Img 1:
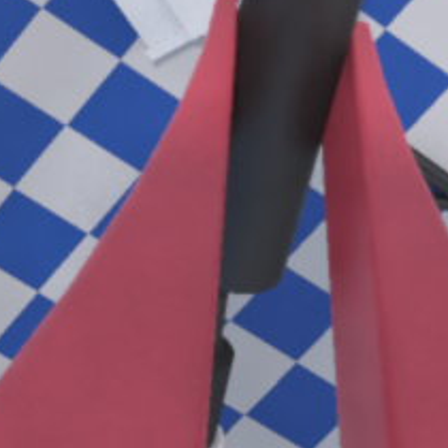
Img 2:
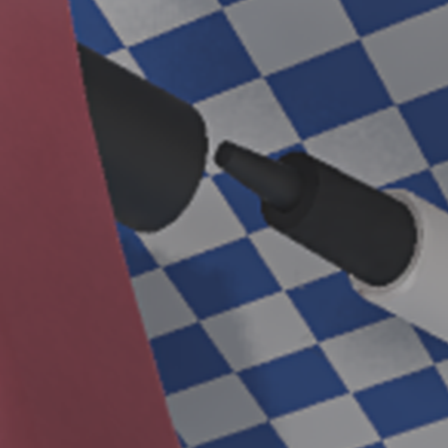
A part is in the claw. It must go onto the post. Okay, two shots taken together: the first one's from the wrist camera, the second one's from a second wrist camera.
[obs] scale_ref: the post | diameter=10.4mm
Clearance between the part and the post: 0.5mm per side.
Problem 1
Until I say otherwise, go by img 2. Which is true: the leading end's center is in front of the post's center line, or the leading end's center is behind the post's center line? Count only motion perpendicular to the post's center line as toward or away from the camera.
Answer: In front

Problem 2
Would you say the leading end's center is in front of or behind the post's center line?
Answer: In front

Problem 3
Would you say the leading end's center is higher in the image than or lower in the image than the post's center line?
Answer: Lower

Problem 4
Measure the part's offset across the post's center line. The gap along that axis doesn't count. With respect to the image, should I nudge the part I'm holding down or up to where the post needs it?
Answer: up
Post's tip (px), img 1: (217, 291)
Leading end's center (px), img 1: (231, 261)
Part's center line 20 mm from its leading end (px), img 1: (265, 133)
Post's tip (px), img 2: (223, 153)
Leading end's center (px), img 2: (164, 167)
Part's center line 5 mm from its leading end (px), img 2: (128, 148)
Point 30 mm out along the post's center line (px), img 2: (14, 38)
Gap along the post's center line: 10.0 mm
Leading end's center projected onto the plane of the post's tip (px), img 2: (233, 204)
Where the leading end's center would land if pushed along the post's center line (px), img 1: (215, 321)
